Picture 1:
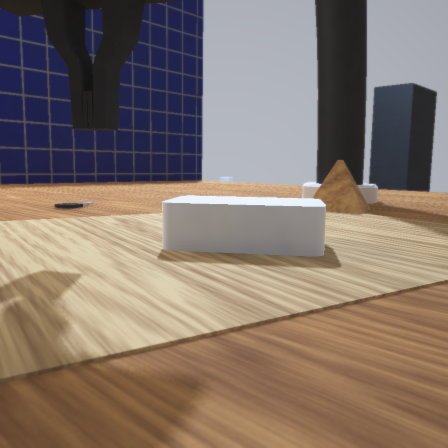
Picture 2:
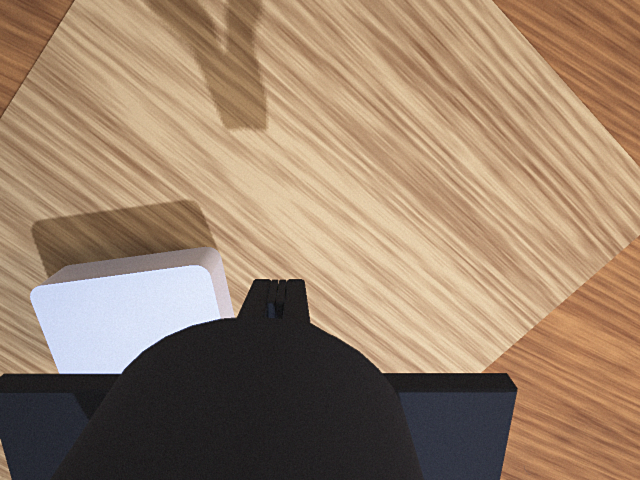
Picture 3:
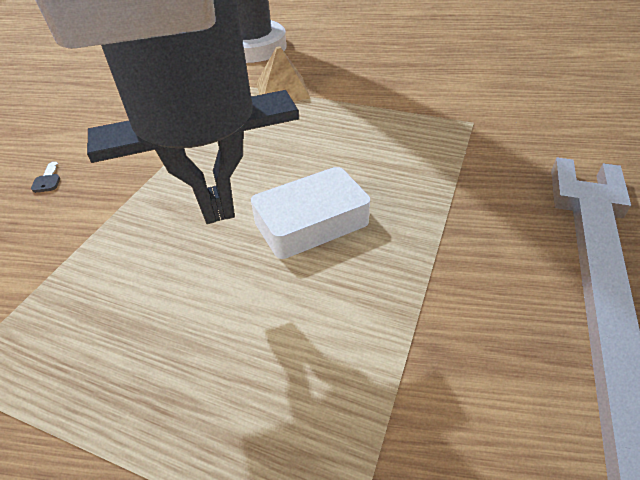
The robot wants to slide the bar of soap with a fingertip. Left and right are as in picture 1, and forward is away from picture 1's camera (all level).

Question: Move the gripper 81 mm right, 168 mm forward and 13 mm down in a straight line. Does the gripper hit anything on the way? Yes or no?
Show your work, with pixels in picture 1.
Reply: Path of the gripper's tip: (95, 129) to (246, 161)
Height above the table: 57 mm to 44 mm
Nothing is in the way.
Answer: No
